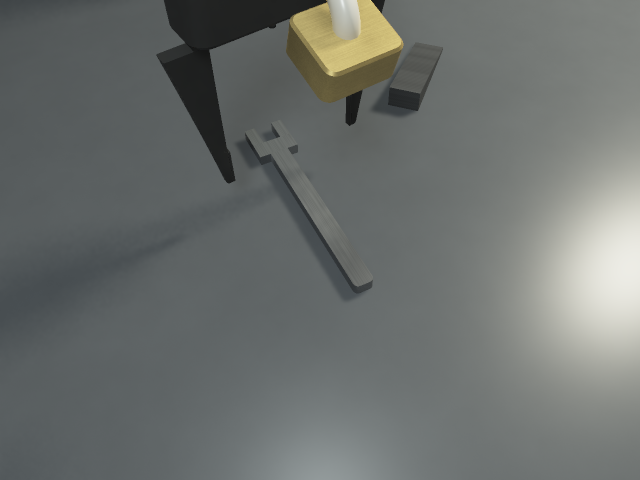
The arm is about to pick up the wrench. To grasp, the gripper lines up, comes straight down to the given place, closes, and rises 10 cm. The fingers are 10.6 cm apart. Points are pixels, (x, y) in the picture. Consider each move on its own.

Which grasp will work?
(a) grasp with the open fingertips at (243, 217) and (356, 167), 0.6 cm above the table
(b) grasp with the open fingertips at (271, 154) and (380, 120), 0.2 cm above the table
(a)

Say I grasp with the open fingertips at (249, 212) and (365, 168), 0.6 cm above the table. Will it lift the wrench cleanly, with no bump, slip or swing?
Yes

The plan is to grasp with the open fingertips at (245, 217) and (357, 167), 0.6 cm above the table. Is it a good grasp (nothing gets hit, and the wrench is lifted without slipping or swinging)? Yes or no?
Yes

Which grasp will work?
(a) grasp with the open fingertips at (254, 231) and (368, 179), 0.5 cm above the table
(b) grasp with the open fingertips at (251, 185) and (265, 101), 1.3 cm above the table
(a)

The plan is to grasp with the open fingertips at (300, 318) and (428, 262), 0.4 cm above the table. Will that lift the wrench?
No

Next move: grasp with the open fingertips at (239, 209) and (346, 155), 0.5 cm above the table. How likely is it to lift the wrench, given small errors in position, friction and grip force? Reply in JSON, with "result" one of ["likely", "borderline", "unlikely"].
{"result": "likely"}

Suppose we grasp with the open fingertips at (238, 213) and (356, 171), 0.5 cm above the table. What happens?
It's held firmly, and lifts cleanly.
